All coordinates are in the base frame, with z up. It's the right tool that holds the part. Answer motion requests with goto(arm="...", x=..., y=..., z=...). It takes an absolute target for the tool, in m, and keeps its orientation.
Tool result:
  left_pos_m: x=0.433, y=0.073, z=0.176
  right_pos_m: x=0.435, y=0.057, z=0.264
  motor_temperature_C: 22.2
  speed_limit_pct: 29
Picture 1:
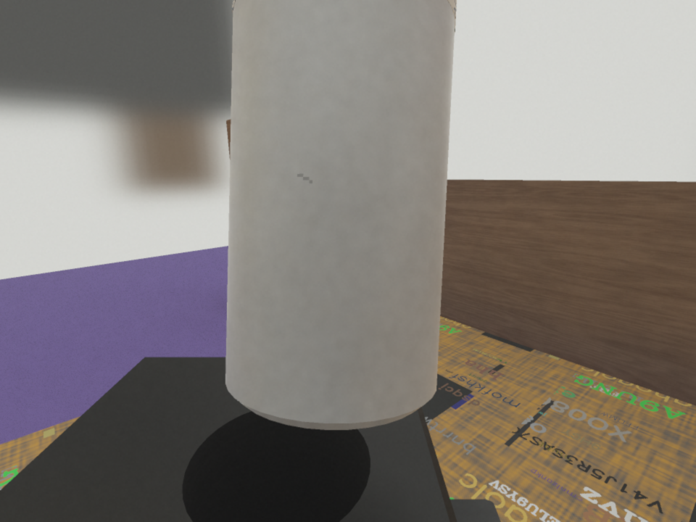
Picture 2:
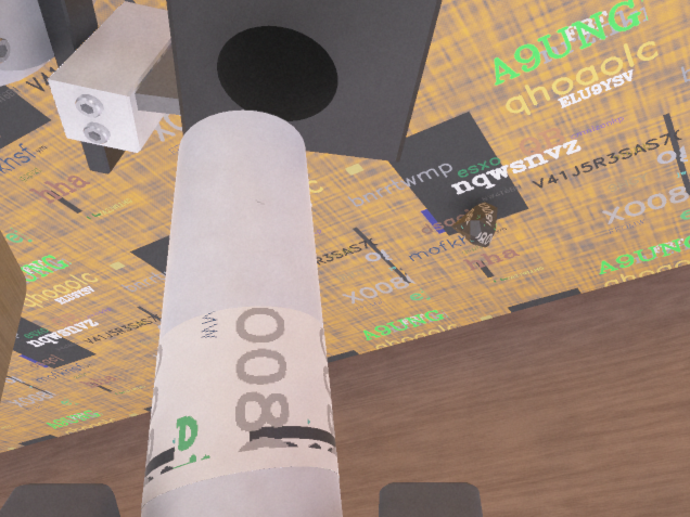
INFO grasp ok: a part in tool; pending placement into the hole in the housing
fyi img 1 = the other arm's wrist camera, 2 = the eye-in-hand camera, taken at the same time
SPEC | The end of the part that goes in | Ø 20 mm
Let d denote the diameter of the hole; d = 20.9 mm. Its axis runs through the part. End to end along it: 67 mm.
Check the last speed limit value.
29%

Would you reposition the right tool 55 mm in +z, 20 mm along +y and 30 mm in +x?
goto(arm="right", x=0.465, y=0.077, z=0.319)
